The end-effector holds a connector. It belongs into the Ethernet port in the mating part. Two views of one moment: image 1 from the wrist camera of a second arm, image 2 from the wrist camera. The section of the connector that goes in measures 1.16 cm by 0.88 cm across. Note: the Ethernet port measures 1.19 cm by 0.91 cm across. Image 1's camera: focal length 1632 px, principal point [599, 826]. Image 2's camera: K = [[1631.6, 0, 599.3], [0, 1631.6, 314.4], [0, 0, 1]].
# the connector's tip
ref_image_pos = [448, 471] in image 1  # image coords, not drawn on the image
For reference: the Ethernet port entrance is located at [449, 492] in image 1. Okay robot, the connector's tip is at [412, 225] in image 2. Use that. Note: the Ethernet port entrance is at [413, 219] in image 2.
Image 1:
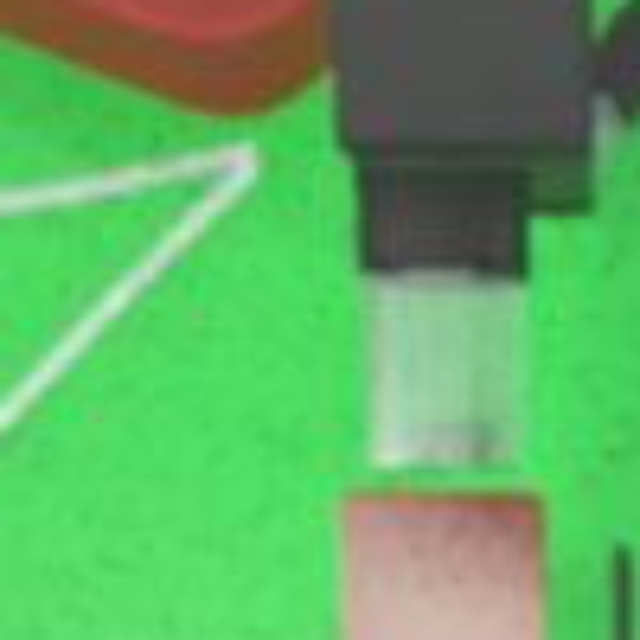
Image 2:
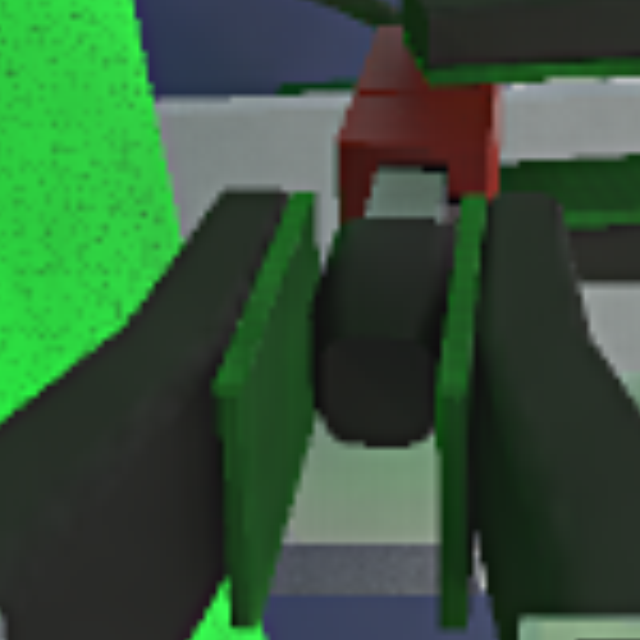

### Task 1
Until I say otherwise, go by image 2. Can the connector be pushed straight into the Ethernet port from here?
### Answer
Yes. It's lined up and straight, so slide it straight in.
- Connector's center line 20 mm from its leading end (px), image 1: [445, 214]
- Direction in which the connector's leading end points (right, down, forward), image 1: [0.00, 0.98, 0.18]
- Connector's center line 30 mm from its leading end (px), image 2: [384, 359]
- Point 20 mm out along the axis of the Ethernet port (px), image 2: [396, 301]
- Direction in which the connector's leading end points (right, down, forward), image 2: [-0.03, -0.42, 0.91]
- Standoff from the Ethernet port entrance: 2 mm
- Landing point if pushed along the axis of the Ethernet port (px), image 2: [413, 219]
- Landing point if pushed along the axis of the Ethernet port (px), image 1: [449, 492]

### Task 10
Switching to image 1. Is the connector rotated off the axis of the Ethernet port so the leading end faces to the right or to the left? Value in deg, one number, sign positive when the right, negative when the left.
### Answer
0
